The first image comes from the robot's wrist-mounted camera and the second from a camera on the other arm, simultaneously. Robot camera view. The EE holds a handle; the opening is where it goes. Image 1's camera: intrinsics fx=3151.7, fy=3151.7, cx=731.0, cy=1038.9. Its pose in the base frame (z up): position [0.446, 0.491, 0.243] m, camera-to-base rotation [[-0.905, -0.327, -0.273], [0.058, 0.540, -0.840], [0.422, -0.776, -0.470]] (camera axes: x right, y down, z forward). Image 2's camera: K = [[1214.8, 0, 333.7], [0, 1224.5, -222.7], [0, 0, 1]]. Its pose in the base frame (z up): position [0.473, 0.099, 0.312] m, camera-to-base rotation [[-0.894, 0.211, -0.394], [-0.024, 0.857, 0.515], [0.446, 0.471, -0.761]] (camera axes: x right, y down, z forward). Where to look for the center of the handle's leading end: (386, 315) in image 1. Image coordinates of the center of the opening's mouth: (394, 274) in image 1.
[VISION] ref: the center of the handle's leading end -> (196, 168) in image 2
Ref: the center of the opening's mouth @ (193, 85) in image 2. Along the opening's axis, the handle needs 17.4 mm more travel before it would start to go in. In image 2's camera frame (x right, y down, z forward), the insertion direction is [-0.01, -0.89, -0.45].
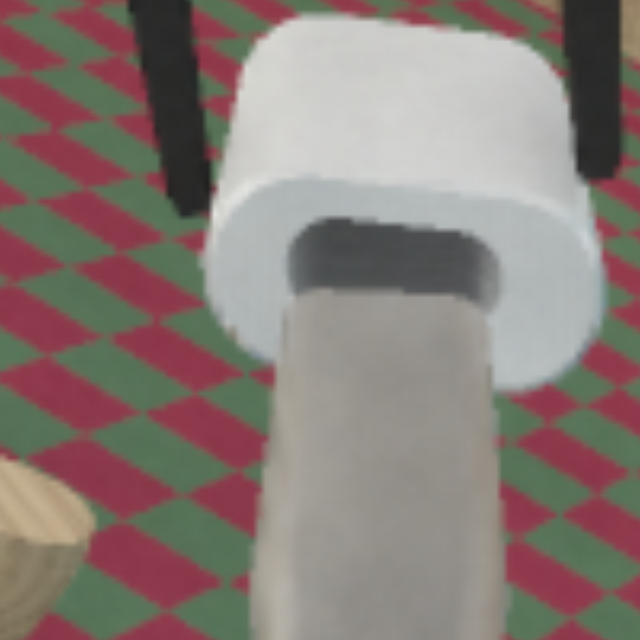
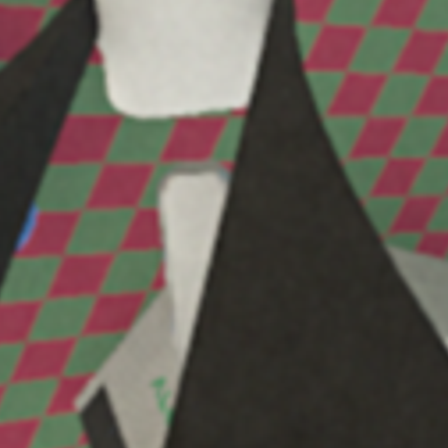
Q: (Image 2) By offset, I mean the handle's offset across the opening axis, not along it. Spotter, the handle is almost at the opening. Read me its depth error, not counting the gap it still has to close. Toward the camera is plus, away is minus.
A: +1.6 mm
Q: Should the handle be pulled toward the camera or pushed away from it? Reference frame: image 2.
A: pushed
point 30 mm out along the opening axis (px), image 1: (394, 390)
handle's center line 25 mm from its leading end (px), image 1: (383, 426)
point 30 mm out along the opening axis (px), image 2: (203, 212)
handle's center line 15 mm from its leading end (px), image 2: (200, 228)
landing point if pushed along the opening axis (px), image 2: (189, 92)
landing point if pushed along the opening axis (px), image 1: (386, 252)
